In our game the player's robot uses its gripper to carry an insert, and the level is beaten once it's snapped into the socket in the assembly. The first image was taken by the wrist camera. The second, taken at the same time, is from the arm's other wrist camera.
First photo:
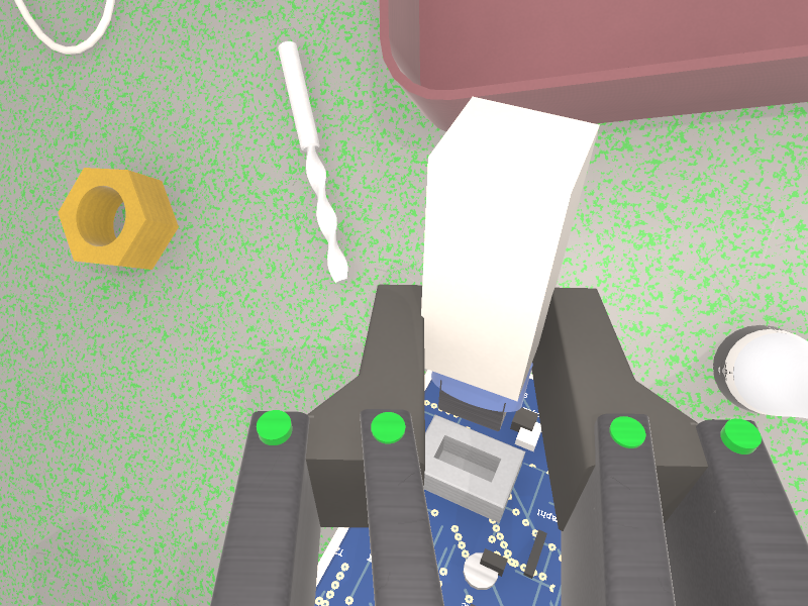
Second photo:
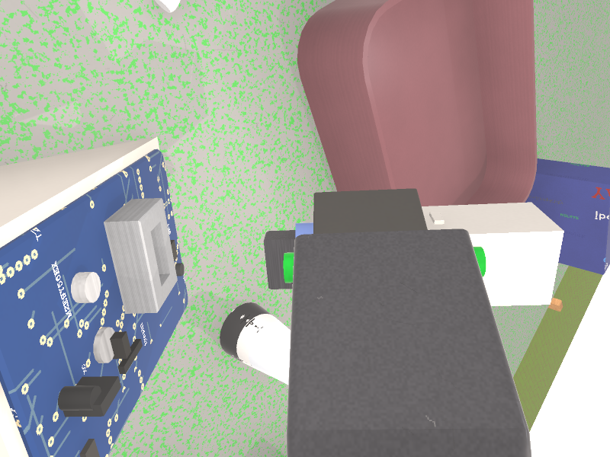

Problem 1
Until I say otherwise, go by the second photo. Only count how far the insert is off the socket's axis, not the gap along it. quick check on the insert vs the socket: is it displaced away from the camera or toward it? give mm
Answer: toward the camera, 4.2 mm

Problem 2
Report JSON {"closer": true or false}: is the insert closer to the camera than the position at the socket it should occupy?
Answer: {"closer": true}

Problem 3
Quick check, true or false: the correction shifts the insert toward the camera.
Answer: False

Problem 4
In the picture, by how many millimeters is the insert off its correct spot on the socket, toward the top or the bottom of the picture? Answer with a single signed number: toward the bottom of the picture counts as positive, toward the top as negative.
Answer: +2.4 mm

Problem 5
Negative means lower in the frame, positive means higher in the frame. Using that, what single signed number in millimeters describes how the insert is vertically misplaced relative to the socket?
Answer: -2.4 mm

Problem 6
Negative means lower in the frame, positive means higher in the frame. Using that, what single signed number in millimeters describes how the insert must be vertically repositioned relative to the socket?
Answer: +2.4 mm
